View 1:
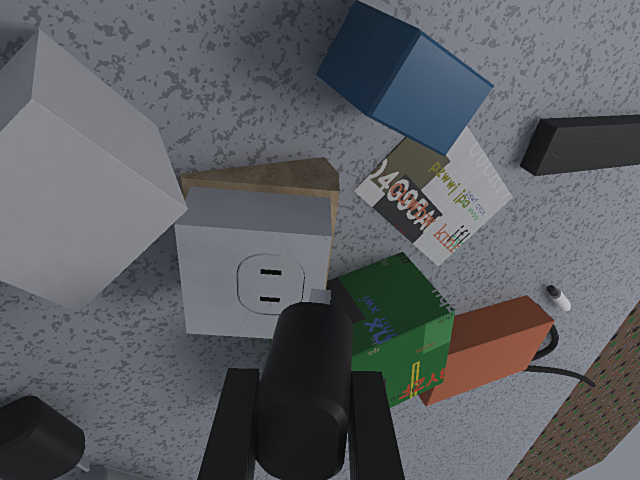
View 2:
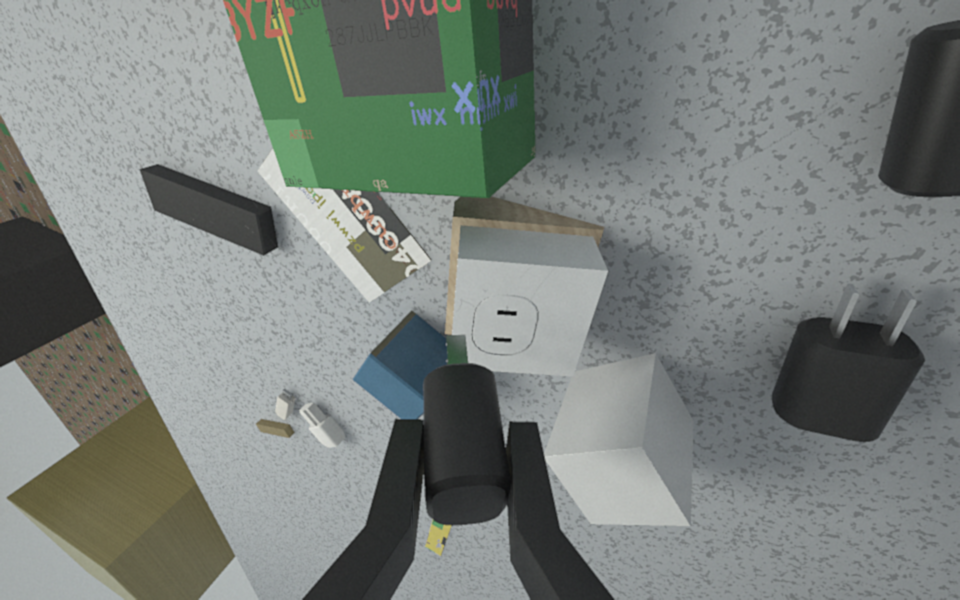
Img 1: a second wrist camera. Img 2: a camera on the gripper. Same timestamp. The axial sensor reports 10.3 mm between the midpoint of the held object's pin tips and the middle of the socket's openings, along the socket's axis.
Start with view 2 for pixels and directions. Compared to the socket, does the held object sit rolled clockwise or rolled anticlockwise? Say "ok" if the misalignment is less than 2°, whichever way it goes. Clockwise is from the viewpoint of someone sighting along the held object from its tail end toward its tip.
Anticlockwise
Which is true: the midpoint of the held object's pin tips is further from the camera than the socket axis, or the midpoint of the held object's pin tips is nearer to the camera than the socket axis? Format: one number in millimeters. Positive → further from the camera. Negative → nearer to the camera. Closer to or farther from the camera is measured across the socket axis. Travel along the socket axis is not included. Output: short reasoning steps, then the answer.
View 2: tip at (455, 347), socket at (504, 326)
View 1: tip at (320, 306), socket at (270, 286)
Let g be the gap along the axis, d the offset away from view 2's camera, and s the offset to the right in view 2
s ≈ -17.1 mm
In view 2 it looks 5.9 mm out along the axis: 0.65 g + 0.75 d + 0.06 s = 5.9
In view 1 it looks 4.8 mm out along the axis: 0.68 g - 0.72 d + 0.12 s = 4.8
Solving: g = 10.4 mm, d = 0.3 mm
Answer: 0.3
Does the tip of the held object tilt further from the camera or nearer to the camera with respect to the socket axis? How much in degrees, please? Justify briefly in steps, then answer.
If it were straight, the held object would be seen about 44° from end-on
It's seen about 52° from end-on
Its tail end leans 52 - 44 = 8° further from the camera, so its tip points nearer to the camera
Answer: Nearer, 8°
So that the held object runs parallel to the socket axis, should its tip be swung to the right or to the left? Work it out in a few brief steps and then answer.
Tip at (455, 347)
50 mm back along its center line: (467, 500)
If it were straight, that would be at (446, 488)
The difference has a component of 19.9 px to the right
At about 3.98 px/mm, that's 19.9 / 3.98 = 5.0 mm
Its tail end leans asin(5.0 / 50) = 6° that way, so its tip points to the left
Answer: Right
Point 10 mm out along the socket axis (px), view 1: (267, 307)
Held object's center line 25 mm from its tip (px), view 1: (311, 361)
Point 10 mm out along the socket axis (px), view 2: (506, 346)
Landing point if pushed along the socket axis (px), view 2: (457, 327)
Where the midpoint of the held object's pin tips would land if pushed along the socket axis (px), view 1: (320, 285)
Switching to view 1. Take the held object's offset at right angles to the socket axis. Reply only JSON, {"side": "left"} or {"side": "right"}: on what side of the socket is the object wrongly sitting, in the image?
{"side": "right"}
